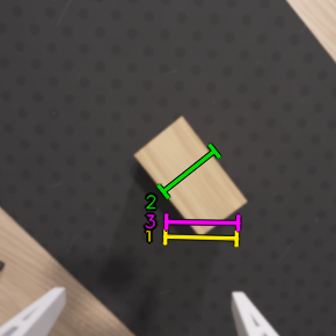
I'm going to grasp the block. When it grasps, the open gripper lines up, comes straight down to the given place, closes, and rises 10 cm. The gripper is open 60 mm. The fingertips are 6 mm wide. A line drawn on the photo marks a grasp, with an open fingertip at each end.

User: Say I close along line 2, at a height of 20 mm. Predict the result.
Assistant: It's held firmly, and lifts cleanly.
